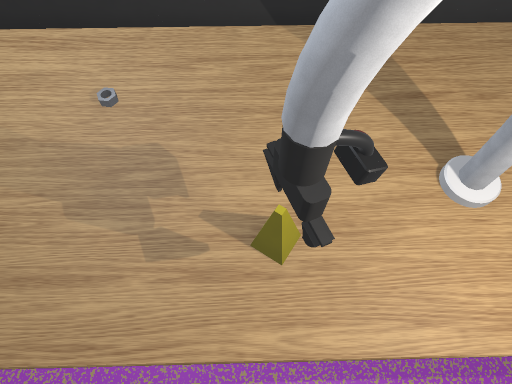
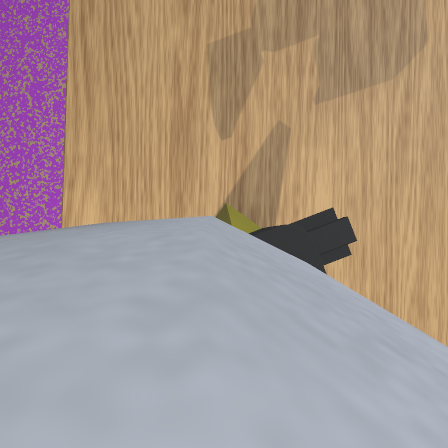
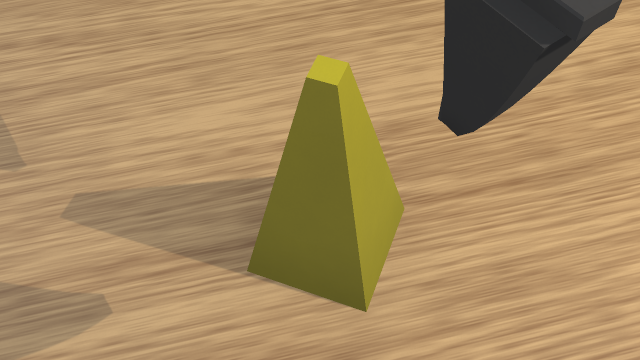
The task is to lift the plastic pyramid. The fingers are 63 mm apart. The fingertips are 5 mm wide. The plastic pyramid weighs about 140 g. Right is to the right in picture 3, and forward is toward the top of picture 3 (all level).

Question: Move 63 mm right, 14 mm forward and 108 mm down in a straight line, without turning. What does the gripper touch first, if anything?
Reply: Nothing
